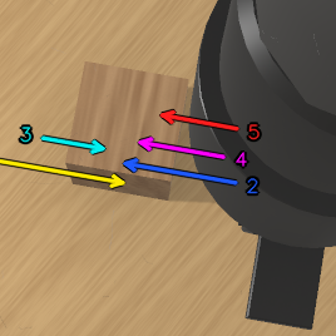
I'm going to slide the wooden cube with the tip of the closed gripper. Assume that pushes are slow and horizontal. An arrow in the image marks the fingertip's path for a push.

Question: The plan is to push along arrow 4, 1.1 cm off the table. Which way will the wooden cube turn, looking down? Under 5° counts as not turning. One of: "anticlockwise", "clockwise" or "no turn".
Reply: no turn

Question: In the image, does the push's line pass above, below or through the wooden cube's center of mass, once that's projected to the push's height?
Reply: Through it

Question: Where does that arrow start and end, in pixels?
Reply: From (223, 156) to (140, 142)
